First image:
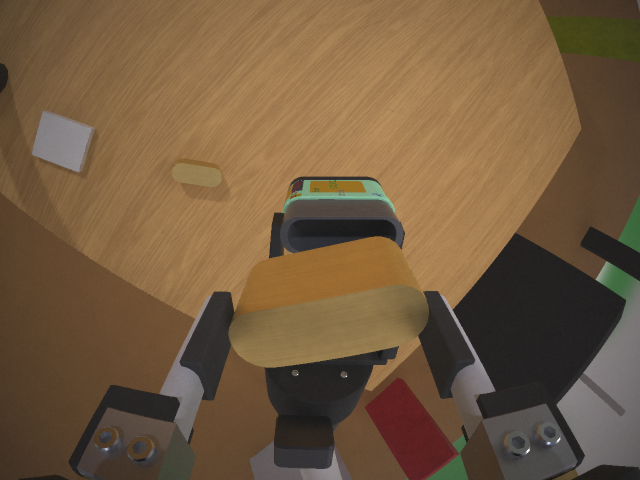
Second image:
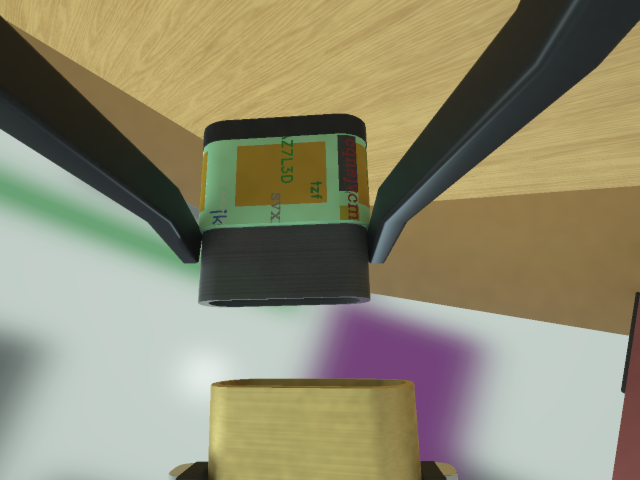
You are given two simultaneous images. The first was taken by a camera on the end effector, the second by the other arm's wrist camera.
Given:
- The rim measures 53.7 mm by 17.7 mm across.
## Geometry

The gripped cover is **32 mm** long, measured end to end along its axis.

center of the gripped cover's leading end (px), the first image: (325, 274)
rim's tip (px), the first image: (342, 236)
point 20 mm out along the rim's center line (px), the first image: (346, 259)
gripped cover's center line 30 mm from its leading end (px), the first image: (327, 327)
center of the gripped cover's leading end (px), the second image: (308, 382)
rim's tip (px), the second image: (284, 302)
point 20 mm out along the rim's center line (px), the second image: (283, 369)
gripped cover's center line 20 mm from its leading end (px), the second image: (310, 459)
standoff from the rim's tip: 23 mm
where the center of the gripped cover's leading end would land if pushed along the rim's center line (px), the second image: (307, 299)
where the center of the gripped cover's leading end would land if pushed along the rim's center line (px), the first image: (324, 245)
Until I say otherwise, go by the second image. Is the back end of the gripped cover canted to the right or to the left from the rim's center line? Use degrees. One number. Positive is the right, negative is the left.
+1
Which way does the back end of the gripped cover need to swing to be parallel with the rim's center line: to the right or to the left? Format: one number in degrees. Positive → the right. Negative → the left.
-1
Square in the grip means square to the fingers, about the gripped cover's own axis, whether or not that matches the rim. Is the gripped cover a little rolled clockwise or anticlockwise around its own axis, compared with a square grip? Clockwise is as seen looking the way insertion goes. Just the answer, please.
anticlockwise
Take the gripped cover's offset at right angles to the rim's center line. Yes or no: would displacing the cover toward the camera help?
No
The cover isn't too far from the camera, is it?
No, it isn't.
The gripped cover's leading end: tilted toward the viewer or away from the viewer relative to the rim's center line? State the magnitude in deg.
toward, 3°
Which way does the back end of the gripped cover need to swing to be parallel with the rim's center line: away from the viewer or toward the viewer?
toward
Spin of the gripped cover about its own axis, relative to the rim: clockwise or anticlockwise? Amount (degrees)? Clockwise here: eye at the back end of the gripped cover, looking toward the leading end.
anticlockwise, 13°
